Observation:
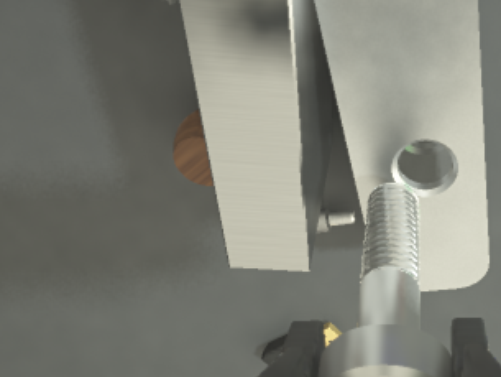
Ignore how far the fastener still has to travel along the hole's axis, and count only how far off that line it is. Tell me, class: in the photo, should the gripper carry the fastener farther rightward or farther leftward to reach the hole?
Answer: It should carry it farther rightward.

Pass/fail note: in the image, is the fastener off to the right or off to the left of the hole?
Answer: Off to the left

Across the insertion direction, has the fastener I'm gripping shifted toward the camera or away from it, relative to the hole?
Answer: It has shifted away from the camera.
